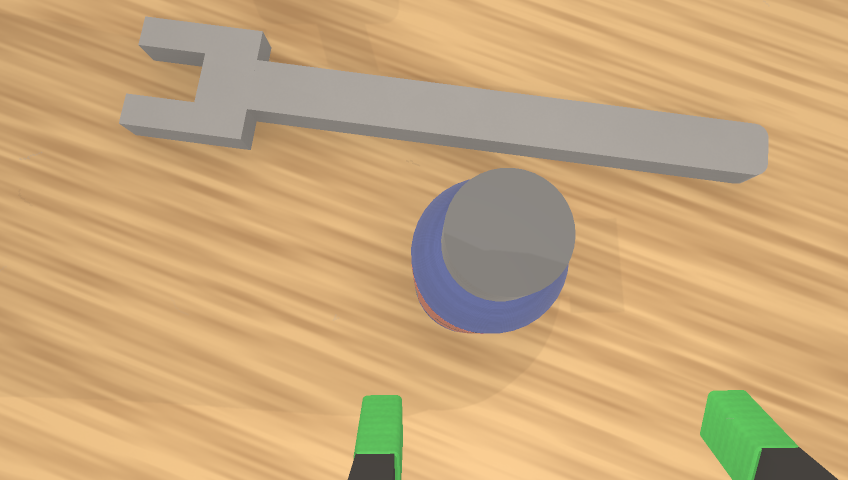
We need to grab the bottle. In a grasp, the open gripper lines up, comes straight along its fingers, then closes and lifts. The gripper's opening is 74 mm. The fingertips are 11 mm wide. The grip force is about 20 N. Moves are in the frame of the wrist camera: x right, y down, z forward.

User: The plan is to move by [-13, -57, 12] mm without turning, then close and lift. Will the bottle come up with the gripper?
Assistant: Yes
